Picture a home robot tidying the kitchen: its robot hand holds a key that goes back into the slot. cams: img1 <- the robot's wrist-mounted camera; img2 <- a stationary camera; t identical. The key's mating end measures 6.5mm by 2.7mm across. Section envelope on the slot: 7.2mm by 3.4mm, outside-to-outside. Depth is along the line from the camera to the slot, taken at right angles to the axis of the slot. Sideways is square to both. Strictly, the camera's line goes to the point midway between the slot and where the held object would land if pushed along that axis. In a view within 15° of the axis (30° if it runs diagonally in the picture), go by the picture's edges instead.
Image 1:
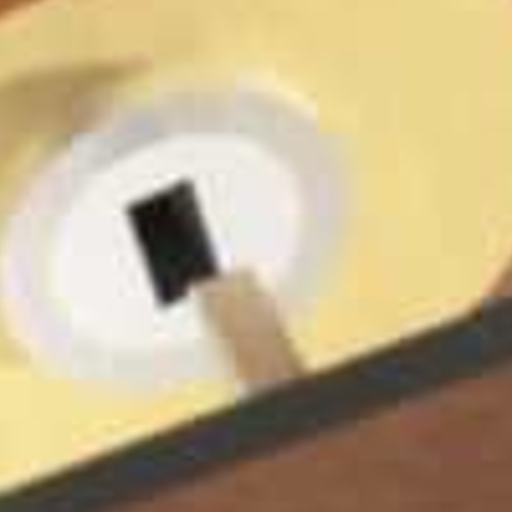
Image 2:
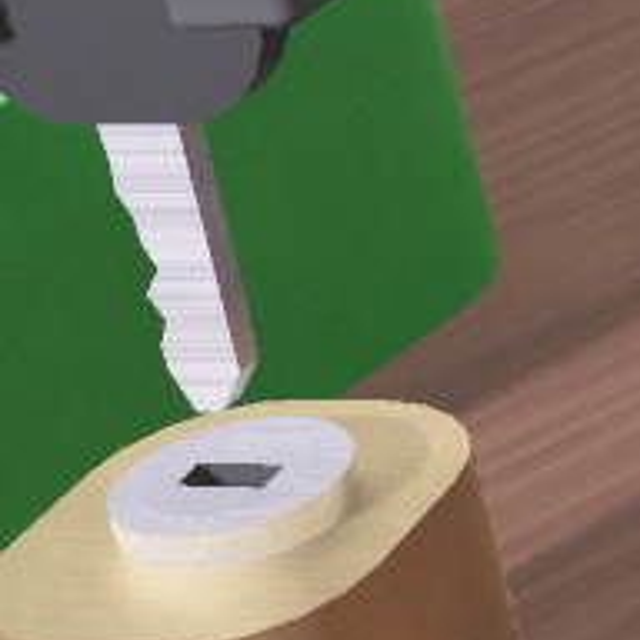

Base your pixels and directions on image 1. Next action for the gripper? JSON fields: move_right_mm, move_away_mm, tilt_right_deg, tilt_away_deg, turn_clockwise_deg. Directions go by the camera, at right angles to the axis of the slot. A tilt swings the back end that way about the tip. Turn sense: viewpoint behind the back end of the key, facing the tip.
{"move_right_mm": -0.6, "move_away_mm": 1.0, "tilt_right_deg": 3, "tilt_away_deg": 1, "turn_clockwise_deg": 0}
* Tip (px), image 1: (219, 292)
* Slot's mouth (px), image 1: (174, 244)
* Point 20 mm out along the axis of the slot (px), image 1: (326, 482)
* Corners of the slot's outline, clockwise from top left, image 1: (122, 204), (190, 175), (225, 283), (158, 311)
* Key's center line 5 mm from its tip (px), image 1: (252, 352)
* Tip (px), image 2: (219, 402)
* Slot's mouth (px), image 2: (231, 475)
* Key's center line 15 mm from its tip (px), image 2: (168, 203)
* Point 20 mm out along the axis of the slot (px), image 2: (155, 219)
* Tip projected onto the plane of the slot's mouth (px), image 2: (241, 478)
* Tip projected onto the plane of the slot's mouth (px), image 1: (176, 225)
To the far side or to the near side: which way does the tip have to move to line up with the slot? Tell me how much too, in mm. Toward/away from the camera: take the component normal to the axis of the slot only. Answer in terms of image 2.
0.9 mm to the far side
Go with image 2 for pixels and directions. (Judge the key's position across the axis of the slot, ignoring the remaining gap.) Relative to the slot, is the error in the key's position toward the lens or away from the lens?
Toward the lens
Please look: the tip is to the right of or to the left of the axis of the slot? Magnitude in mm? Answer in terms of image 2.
0.6 mm right
